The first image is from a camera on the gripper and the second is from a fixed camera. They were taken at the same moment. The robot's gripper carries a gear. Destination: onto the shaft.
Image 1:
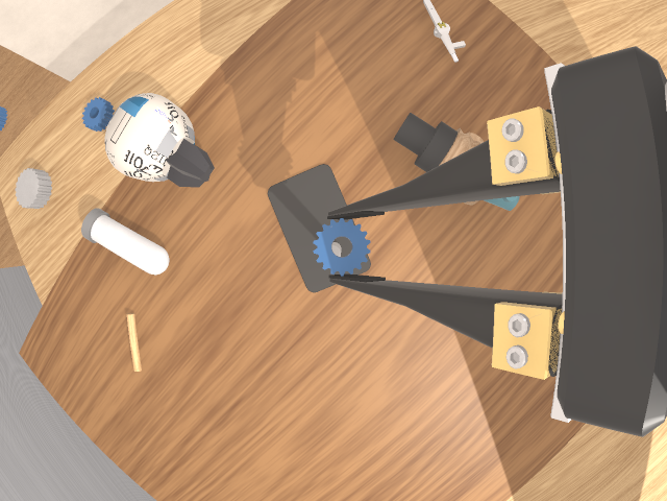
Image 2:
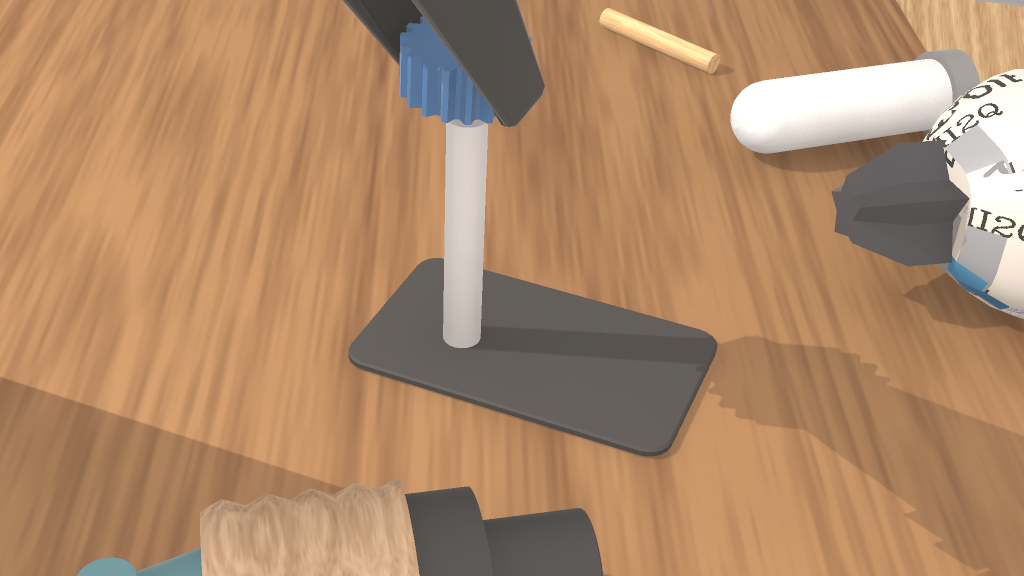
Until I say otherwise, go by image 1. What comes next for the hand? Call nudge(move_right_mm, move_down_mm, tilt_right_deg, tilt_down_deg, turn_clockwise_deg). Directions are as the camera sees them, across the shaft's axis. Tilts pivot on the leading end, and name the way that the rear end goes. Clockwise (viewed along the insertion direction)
nudge(-5.0, 4.0, 0, 2, 0)
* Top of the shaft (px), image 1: x=332, y=253
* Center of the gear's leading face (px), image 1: x=341, y=246
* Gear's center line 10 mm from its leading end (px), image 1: x=341, y=246
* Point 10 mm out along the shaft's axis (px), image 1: x=331, y=255
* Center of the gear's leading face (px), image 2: x=463, y=91
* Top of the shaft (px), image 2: x=467, y=117
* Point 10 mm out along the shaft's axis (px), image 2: x=468, y=75
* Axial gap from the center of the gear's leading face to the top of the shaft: 9.6 mm
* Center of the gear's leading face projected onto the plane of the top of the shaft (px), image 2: x=463, y=132
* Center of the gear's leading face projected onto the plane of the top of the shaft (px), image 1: x=341, y=246

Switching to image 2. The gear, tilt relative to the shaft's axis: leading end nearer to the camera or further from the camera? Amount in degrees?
2 deg further

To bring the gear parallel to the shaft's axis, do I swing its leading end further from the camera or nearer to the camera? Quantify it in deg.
2 deg nearer

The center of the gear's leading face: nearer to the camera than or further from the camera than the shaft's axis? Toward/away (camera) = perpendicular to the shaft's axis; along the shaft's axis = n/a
Nearer

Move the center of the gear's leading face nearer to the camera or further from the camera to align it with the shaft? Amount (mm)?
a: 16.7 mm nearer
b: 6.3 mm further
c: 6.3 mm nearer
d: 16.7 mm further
b
